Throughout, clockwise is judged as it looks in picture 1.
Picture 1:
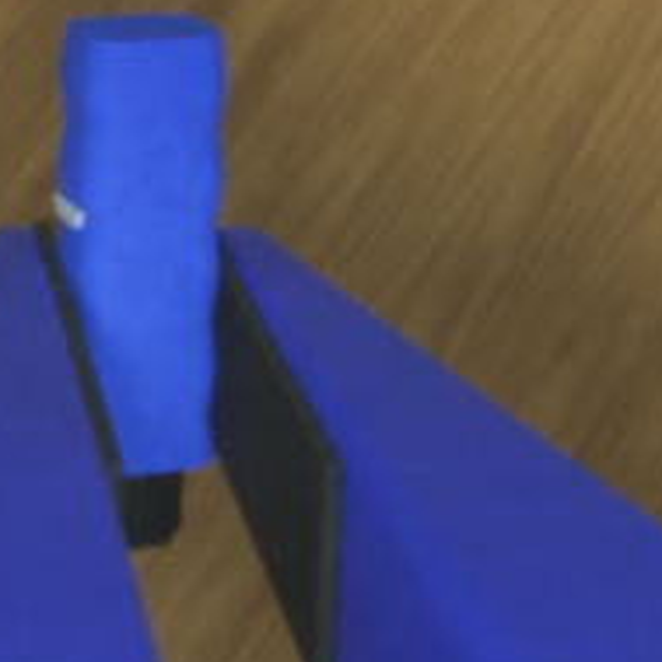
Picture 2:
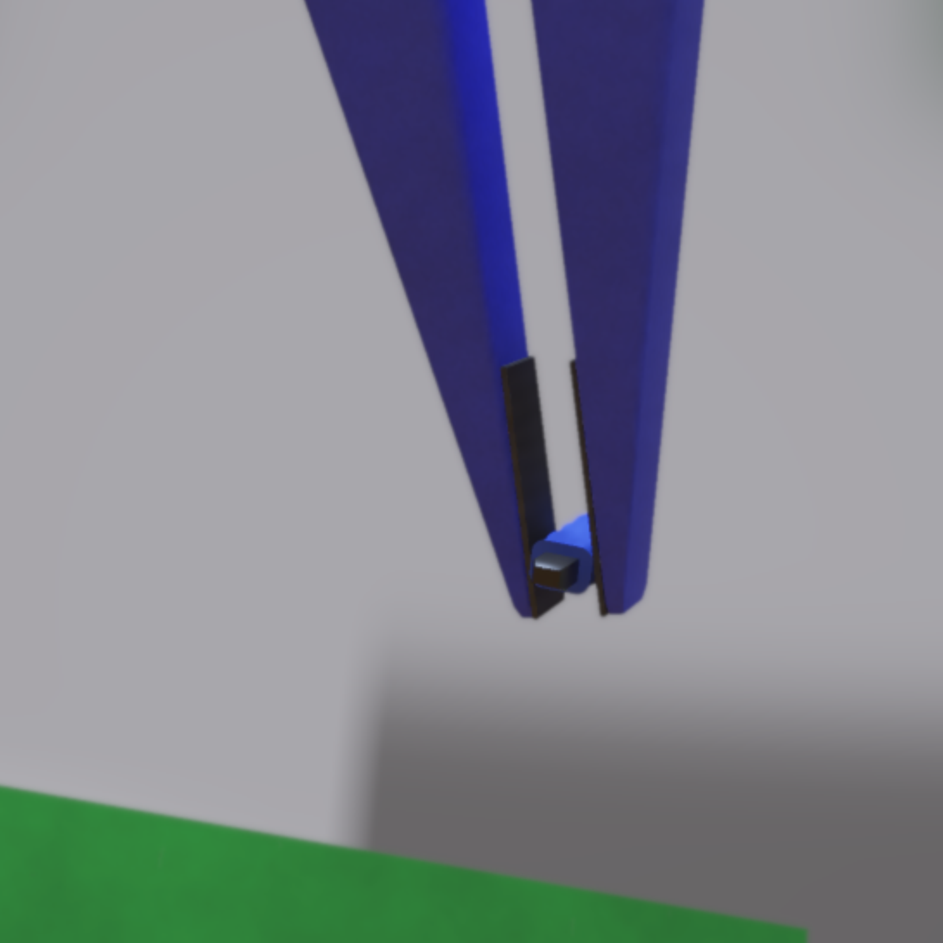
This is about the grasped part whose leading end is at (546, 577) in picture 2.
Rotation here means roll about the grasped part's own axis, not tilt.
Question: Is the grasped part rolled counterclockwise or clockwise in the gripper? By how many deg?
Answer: Counterclockwise, 14°
